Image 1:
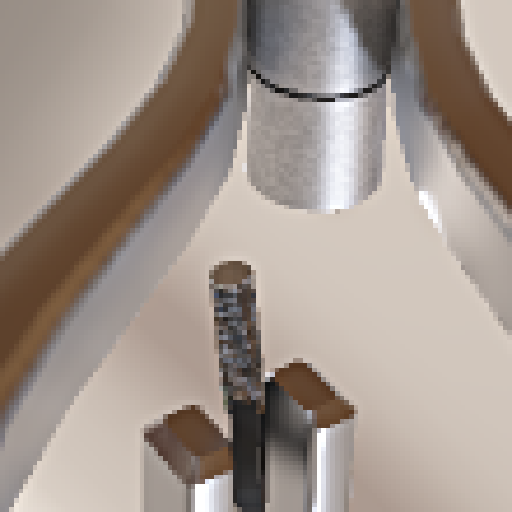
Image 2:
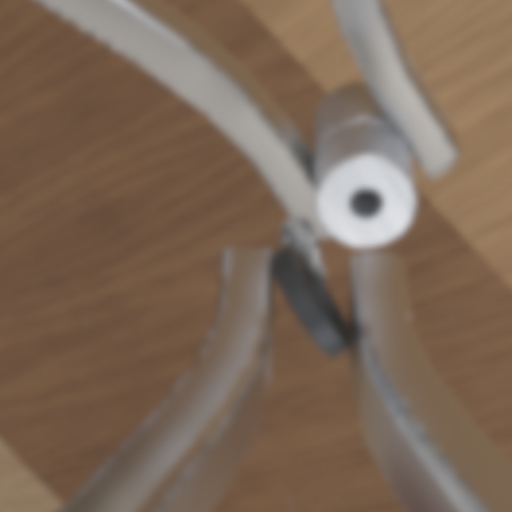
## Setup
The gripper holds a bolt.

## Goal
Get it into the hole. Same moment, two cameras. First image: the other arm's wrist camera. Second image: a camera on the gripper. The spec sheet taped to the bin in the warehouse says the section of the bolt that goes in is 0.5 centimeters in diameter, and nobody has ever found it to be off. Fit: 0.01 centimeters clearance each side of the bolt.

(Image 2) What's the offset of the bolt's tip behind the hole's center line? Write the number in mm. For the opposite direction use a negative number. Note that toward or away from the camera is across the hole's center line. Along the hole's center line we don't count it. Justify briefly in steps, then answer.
Image 2: tip at [297, 231], hole at [366, 203]
Image 1: tip at [231, 272], hole at [313, 173]
Let g be the gap along the axis, d the offset away from image 2's camera, and s the offset to the right in image 2
s ≈ -10.3 mm
In image 2 it looks 3.2 mm out along the axis: 0.43 g + 0.9 d + 0.05 s = 3.2
In image 1 it looks 11.3 mm out along the axis: 0.83 g - 0.48 d - 0.29 s = 11.3
Solving: g = 9.7 mm, d = -0.5 mm
Answer: -0.5
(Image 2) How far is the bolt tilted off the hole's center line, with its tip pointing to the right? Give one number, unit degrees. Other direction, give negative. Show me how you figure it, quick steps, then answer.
Tip at [297, 231]
30 mm back along its center line: [315, 320]
If it were straight, that would be at [296, 336]
The difference has a component of 20.3 px to the right
At about 7.97 px/mm, that's 20.3 / 7.97 = 2.5 mm
Its rear end leans asin(2.5 / 30) = 5° that way, so its tip points to the left
Answer: -5
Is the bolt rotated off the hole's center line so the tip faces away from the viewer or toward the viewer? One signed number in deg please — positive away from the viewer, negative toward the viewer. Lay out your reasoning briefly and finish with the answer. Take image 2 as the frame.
If it were straight, the bolt would be seen about 26° from end-on
It's seen about 22° from end-on
Its rear end leans 26 - 22 = 4° toward the viewer, so its tip points away from the viewer
Answer: 4
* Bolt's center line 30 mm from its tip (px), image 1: [253, 481]
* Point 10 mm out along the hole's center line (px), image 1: [310, 247]
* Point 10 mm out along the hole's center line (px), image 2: [368, 232]
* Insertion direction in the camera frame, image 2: [-0.01, -0.46, 0.89]
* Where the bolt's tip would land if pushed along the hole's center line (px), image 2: [297, 202]
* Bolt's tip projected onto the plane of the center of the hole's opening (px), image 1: [233, 200]
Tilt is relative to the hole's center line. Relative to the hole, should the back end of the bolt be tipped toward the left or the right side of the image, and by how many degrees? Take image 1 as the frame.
Toward the left side, 6 degrees
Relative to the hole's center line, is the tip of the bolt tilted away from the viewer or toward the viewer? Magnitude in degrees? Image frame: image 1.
Away, 1°
